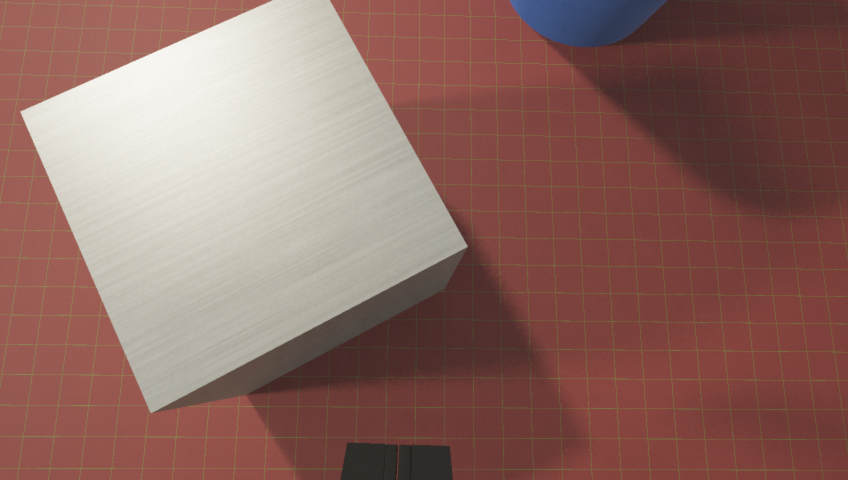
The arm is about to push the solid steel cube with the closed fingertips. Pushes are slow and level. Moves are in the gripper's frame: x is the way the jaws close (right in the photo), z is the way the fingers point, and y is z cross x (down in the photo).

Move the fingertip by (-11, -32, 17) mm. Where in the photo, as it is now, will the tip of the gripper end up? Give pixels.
(350, 272)

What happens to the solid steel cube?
It slides, and turns counterclockwise by about 5° (seen from above).
